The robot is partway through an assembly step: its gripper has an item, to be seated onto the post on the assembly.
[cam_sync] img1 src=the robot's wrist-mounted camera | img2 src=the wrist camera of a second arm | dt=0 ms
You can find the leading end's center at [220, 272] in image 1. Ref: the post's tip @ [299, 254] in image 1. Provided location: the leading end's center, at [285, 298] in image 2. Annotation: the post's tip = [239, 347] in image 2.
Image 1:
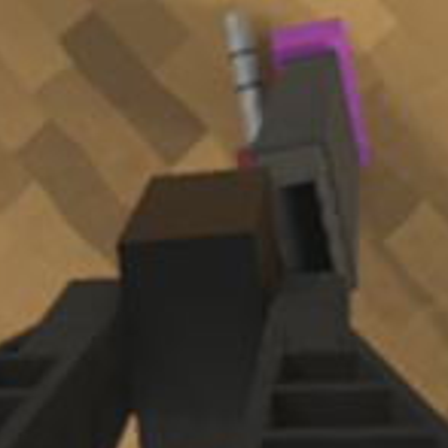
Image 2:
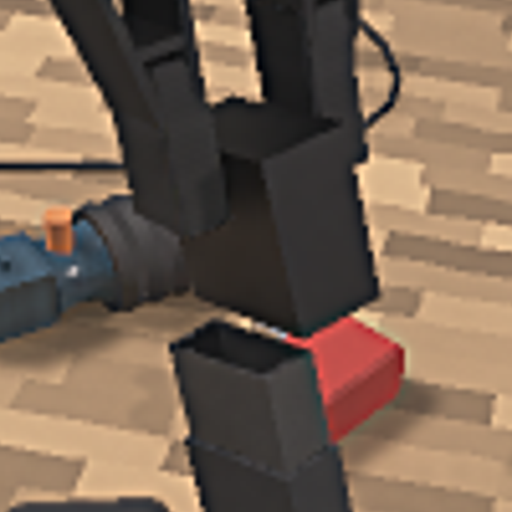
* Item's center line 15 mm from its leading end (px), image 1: [209, 313]
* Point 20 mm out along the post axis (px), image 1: [292, 302]
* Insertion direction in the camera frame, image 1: [0.00, -0.06, 1.00]
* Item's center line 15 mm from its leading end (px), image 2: [265, 211]
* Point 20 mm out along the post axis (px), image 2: [212, 231]
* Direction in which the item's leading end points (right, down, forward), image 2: [0.19, 0.87, 0.46]
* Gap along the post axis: 3.7 mm
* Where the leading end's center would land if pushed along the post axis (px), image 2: [290, 319]
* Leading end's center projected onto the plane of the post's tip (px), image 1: [223, 264]
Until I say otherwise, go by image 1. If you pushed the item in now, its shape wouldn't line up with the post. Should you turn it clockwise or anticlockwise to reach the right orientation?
Turn it anticlockwise.
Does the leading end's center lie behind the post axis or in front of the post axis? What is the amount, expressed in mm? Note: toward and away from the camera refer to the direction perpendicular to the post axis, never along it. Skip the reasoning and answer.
3.7 mm behind
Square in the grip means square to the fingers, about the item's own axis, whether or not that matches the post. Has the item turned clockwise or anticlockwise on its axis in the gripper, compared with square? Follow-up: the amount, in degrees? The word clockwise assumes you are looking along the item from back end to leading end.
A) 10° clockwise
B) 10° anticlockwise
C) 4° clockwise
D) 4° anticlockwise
D
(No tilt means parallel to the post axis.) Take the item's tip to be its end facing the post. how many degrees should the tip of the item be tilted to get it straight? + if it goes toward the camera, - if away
-2°
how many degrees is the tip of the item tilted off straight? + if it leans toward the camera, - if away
+2°
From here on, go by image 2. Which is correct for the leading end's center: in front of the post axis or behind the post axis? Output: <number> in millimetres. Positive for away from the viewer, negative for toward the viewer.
5.8
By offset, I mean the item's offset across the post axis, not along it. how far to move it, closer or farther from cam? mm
closer, 5.8 mm
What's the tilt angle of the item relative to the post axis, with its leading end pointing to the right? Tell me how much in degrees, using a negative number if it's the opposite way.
1
